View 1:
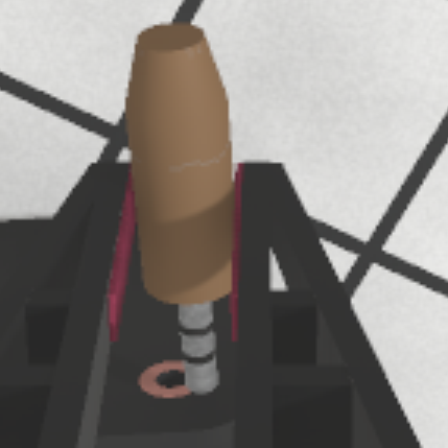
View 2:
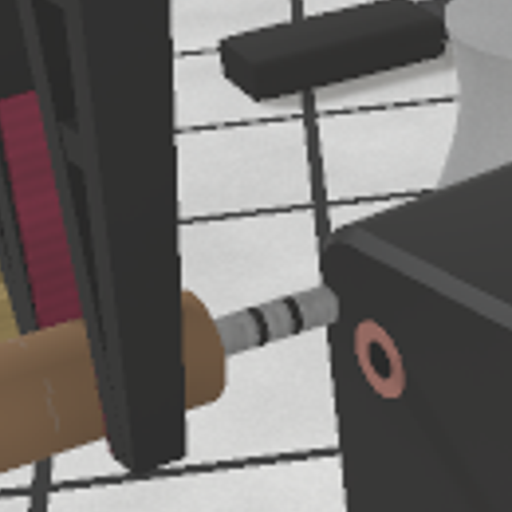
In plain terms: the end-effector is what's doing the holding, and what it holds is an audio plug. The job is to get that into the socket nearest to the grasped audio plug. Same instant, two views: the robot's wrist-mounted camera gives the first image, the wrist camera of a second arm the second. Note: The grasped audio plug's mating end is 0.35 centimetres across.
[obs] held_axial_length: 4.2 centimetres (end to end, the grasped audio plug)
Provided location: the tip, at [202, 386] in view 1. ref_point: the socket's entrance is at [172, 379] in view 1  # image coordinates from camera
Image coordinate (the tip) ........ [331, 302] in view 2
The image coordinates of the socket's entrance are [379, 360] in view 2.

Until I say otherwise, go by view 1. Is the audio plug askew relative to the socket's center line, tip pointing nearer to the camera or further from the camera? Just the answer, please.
Further
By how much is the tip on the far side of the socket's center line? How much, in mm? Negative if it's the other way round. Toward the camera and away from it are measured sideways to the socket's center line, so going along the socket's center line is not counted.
-5.6
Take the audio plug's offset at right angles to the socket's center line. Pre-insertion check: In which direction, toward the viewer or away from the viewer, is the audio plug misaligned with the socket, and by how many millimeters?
Toward the viewer, 5.6 mm
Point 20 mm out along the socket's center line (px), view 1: [158, 218]
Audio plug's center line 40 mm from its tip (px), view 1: [171, 51]
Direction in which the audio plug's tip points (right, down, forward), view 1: [0.06, 0.89, 0.46]
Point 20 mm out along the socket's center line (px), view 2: [187, 440]
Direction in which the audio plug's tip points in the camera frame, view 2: [0.79, -0.29, 0.54]
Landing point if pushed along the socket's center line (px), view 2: [351, 294]
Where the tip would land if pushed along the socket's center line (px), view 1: [203, 403]
